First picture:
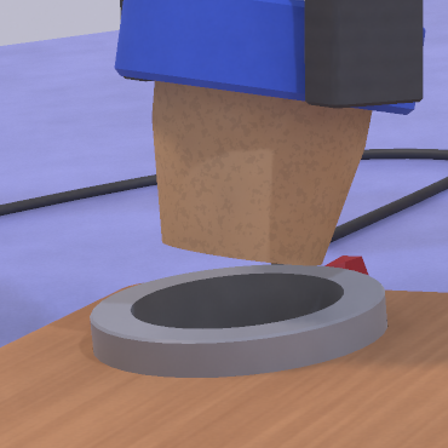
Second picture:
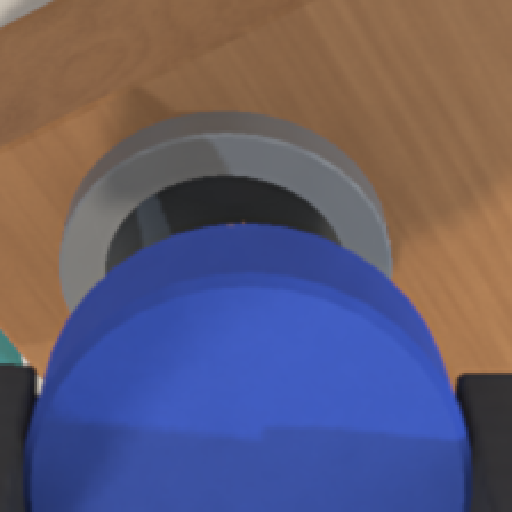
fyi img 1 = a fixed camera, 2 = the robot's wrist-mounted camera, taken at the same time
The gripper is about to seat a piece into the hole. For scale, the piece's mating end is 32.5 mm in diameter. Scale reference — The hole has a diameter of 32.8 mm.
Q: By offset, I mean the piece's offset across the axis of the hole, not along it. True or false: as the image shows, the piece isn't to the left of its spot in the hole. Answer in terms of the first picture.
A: True
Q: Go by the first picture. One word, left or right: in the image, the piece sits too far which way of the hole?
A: right
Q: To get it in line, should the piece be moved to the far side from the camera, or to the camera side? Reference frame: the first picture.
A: To the far side from the camera, 1.7 mm.
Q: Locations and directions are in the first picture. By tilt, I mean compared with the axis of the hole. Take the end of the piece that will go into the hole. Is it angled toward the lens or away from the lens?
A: Toward the lens
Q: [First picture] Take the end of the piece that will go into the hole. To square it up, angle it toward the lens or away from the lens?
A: Away from the lens
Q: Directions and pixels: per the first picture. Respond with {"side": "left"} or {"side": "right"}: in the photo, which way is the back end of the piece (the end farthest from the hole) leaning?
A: {"side": "right"}
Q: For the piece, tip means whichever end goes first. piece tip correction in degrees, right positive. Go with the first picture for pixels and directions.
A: 13
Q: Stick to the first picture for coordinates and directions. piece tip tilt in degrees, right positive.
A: -13
